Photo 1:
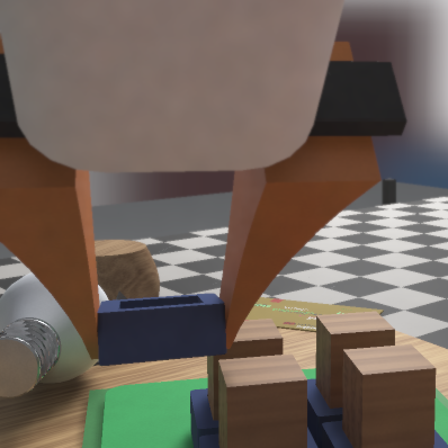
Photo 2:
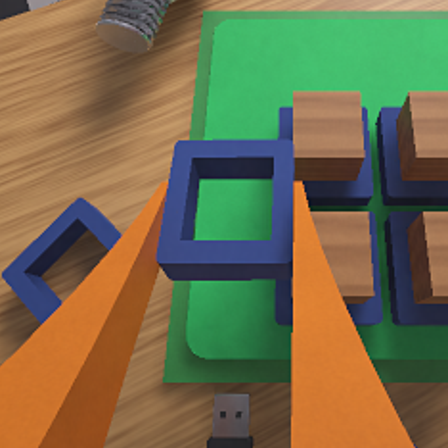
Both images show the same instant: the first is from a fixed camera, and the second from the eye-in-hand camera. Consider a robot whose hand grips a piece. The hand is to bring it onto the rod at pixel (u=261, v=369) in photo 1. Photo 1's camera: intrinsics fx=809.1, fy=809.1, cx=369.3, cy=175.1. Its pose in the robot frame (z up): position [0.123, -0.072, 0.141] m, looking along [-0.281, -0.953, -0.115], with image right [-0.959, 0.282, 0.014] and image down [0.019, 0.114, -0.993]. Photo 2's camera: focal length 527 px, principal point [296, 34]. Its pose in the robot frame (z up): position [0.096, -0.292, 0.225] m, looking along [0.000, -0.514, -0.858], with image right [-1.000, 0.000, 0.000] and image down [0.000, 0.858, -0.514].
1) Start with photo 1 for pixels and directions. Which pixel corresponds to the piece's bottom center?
[162, 350]

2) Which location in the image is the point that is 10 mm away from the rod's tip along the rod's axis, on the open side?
[261, 338]

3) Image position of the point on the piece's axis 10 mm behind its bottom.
[161, 319]

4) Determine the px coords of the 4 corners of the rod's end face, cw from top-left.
[218, 360], [292, 353], [307, 379], [226, 387]

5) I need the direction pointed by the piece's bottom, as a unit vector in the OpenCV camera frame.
[0.05, 1.00, -0.04]

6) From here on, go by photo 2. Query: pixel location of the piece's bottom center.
[235, 217]

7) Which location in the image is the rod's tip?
[331, 251]

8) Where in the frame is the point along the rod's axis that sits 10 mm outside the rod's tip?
[333, 246]

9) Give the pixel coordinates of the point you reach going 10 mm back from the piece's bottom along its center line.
[231, 204]

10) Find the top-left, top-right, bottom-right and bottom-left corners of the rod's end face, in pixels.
[292, 211], [368, 211], [374, 295], [292, 295]

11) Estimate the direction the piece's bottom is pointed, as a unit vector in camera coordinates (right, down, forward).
[0.01, 0.65, 0.76]

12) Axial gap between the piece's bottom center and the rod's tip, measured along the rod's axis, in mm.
5.6 mm

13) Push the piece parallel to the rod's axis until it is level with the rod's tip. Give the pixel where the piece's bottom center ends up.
[236, 221]

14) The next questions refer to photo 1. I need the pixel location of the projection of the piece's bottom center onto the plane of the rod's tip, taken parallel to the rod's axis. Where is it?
[162, 367]

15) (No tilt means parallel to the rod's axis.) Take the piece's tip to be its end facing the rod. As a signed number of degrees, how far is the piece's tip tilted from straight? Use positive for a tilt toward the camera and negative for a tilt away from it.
+10°

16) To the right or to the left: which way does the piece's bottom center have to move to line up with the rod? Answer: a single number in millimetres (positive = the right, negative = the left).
30.7

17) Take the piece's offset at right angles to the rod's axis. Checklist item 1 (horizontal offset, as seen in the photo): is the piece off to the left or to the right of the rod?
Left

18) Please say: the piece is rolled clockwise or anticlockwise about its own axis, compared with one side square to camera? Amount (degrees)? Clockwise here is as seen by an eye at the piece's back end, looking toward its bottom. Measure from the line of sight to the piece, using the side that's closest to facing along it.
2° anticlockwise

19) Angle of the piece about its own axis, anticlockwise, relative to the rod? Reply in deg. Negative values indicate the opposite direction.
0

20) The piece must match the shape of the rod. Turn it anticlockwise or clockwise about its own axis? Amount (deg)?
0°

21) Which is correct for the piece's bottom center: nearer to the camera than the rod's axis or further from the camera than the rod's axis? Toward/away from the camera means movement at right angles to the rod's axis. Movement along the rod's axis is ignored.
Further

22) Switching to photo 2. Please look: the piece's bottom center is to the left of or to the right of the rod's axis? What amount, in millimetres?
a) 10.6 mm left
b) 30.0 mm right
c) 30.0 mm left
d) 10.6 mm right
c

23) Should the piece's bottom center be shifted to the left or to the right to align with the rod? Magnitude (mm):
30.0 mm right

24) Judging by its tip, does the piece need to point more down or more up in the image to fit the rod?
up

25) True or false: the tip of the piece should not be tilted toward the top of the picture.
False
